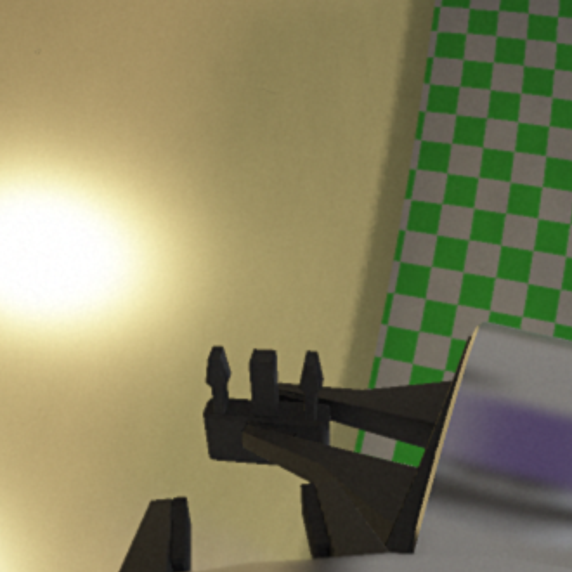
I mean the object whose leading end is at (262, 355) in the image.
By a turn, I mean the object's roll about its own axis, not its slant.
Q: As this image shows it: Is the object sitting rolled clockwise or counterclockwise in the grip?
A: counterclockwise
